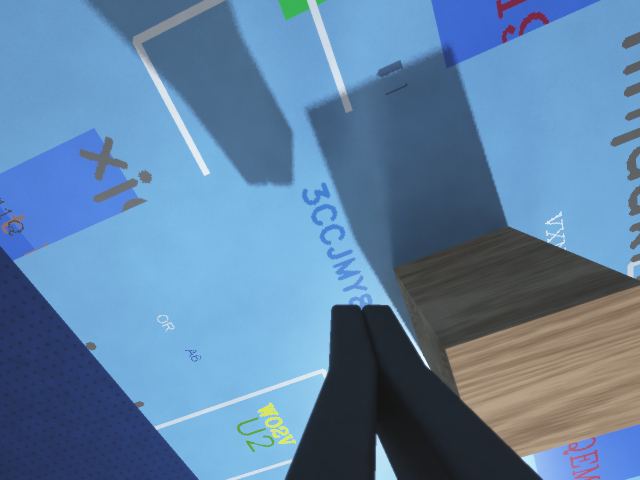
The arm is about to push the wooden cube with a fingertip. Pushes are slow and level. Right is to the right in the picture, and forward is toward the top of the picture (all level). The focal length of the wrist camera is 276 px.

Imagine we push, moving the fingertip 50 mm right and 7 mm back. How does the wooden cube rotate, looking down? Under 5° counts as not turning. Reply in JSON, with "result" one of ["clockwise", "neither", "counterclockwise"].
{"result": "clockwise"}
